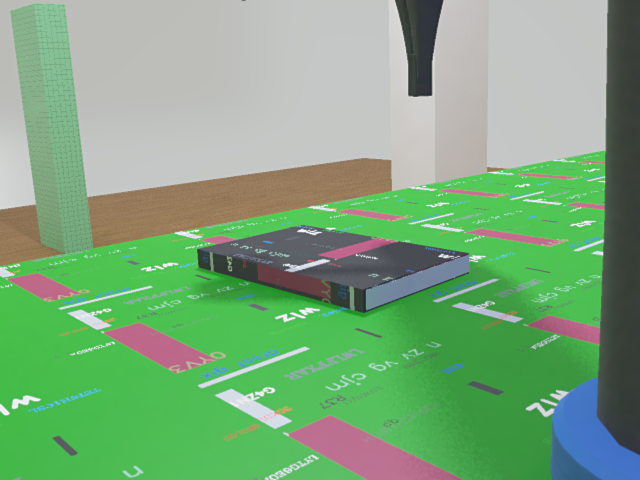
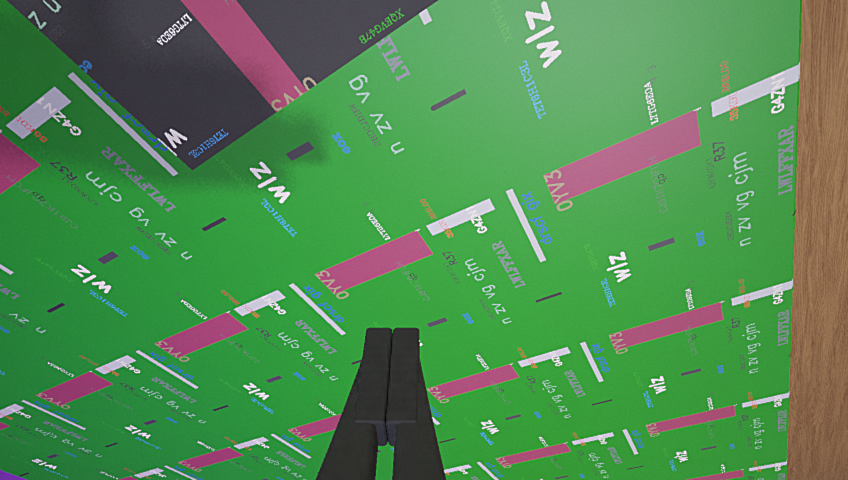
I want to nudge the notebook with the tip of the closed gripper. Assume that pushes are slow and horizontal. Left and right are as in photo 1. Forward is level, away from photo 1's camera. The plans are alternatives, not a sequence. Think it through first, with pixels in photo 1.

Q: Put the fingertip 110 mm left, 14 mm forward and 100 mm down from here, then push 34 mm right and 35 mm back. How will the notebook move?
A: Center of mass: [327, 260]
Path: [280, 229] to [323, 237]
Looking along the push, its line passes 42 mm left of the center of mass.
Pushing on the left turns it clockwise.
Answer: It slides, and turns clockwise by about 15° (seen from above).

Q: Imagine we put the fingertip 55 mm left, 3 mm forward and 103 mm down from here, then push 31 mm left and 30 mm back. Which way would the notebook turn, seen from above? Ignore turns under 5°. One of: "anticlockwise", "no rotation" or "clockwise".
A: Center of mass: [327, 260]
Path: [350, 234] to [310, 244]
Looking along the push, its line passes 48 mm right of the center of mass.
Pushing on the right turns it counterclockwise.
Answer: anticlockwise
